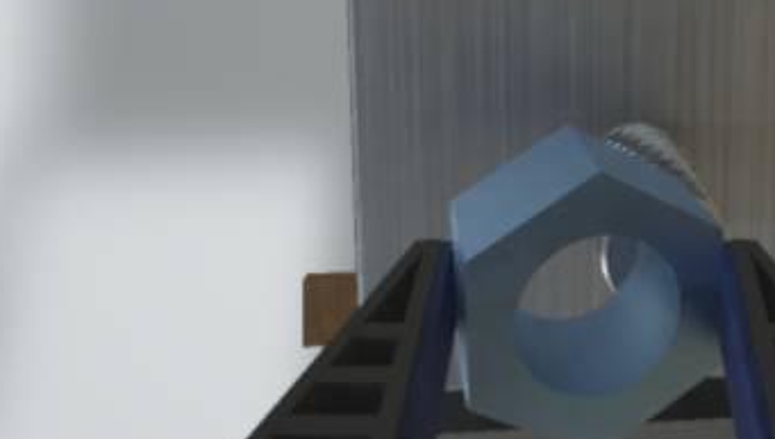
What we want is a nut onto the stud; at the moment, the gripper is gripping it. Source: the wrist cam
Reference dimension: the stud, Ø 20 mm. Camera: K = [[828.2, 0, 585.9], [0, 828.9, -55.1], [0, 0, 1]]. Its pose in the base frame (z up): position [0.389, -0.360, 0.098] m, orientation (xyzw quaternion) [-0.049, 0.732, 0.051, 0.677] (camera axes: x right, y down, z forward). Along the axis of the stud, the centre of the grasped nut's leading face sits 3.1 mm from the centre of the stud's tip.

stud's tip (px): (666, 255)
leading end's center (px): (566, 249)
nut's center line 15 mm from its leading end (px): (595, 308)
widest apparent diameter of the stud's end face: 124 px
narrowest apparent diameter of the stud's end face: 115 px
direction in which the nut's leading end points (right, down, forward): [-0.25, -0.13, 0.96]
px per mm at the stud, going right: 6.8
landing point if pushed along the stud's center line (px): (565, 239)

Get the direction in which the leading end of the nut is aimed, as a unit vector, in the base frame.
[0.98, 0.01, 0.18]

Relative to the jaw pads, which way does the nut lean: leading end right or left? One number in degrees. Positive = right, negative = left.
-15

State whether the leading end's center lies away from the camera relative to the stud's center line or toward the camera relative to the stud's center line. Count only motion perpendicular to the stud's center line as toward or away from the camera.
toward

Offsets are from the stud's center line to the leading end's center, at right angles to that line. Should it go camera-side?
No.

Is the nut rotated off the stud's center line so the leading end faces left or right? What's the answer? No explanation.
left

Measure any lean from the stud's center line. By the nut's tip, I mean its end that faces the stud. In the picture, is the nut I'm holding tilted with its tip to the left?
Yes

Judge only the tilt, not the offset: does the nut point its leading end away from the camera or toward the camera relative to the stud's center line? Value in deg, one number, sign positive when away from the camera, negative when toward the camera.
-3

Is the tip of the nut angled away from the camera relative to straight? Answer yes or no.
no

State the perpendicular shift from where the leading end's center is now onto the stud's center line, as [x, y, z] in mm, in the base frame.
[-0.1, 3.1, -14.8]

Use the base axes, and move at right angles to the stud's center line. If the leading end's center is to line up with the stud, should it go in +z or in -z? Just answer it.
-z
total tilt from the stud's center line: 10°
